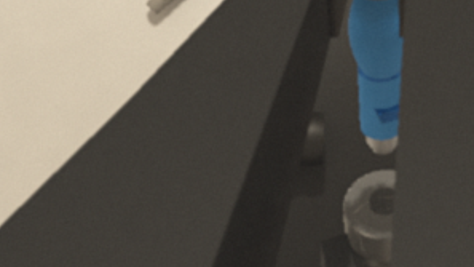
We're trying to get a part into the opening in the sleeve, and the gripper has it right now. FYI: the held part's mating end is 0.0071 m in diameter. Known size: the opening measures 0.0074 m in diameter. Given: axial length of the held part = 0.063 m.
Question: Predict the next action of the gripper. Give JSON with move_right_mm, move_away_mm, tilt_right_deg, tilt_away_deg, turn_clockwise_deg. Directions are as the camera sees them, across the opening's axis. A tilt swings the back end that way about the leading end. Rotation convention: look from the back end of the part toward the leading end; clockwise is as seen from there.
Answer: {"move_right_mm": 0.0, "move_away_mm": 0.0, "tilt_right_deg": 0, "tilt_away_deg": 0, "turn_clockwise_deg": 0}
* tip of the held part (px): (383, 146)
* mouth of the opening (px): (385, 201)
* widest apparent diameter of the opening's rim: 34 px
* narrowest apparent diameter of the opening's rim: 27 px
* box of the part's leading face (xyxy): [372, 138, 394, 154]
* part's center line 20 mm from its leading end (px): (381, 66)
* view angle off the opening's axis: 42.1 degrees
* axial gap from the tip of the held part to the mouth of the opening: 15.4 mm
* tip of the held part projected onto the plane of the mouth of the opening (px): (385, 201)
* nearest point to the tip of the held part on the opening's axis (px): (383, 146)
